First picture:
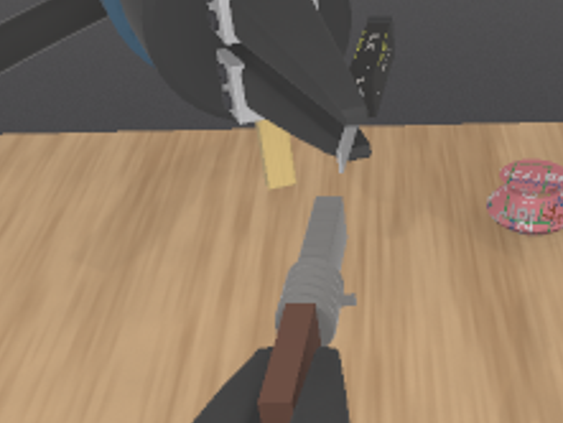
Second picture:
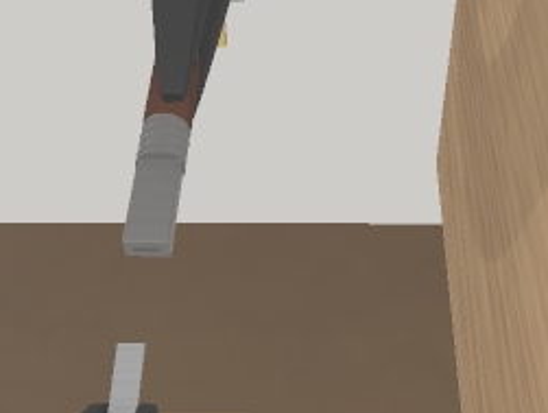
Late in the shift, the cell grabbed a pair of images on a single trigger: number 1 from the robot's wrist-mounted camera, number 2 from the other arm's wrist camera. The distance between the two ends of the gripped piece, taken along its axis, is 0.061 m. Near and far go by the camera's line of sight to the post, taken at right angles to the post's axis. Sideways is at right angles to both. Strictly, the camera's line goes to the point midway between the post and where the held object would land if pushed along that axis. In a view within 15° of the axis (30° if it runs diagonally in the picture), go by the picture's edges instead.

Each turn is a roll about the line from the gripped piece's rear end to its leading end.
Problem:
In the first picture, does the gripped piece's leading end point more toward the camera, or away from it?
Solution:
Away
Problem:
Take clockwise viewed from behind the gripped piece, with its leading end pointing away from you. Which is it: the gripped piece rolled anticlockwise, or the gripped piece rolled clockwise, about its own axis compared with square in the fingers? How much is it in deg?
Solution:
0.0 degrees
